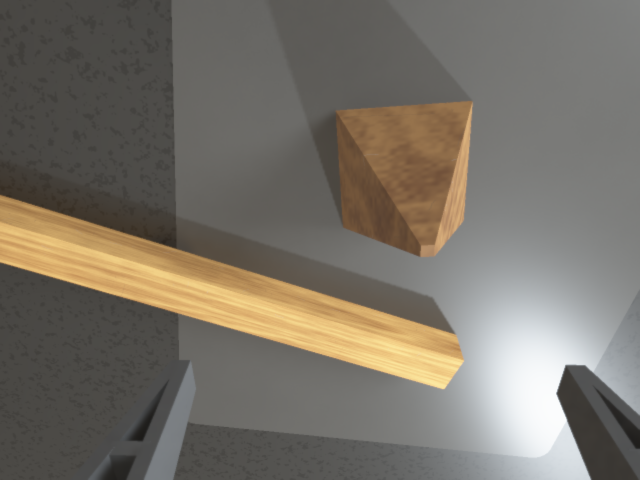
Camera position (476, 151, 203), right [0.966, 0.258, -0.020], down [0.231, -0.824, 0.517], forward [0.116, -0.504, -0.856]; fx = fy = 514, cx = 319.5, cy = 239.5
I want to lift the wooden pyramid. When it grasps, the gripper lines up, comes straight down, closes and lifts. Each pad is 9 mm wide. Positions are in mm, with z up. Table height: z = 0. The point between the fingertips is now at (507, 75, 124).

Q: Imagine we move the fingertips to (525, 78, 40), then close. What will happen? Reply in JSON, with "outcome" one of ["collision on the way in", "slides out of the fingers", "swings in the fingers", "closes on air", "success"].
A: {"outcome": "success"}

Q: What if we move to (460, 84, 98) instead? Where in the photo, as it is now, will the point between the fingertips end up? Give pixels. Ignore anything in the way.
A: (190, 224)

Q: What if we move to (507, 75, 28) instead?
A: (357, 185)

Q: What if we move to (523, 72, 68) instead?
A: (409, 258)

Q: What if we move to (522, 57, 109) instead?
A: (405, 391)
